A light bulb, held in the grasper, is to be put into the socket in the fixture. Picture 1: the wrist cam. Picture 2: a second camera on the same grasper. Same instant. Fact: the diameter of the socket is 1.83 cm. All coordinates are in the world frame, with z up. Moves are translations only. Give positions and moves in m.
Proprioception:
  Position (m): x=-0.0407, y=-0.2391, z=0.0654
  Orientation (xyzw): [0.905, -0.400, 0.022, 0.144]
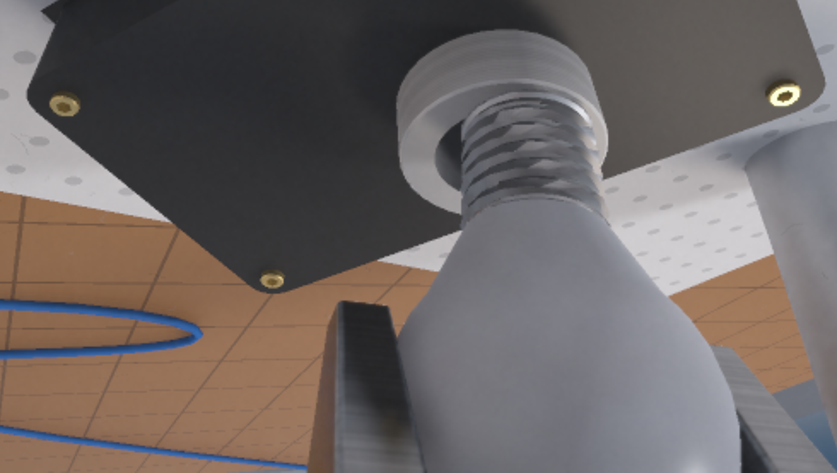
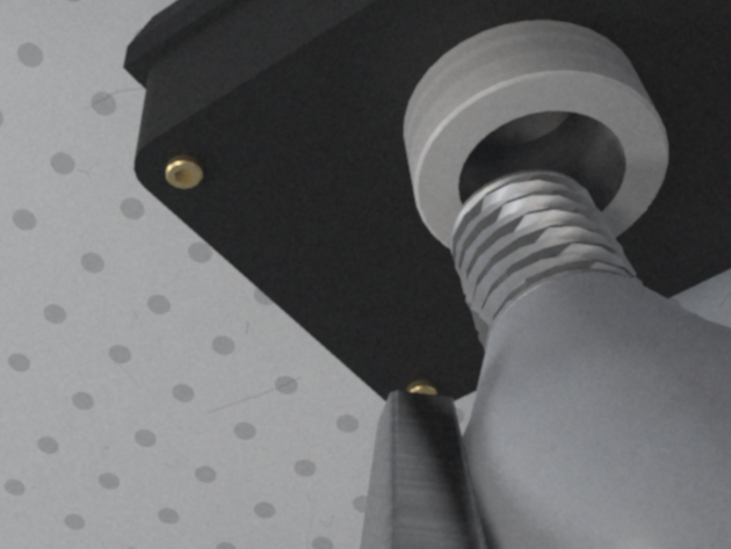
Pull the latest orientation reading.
[0.905, -0.400, 0.022, 0.144]

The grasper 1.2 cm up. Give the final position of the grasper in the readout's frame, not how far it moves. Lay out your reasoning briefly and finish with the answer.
Now at x=-0.0407, y=-0.2391, z=0.0654
Move by x=0.0000, y=0.0000, z=0.0120
x: -0.0407 + 0.0000 = -0.0407
y: -0.2391 + 0.0000 = -0.2391
z: 0.0654 + 0.0120 = 0.0774
Answer: x=-0.0407, y=-0.2391, z=0.0774
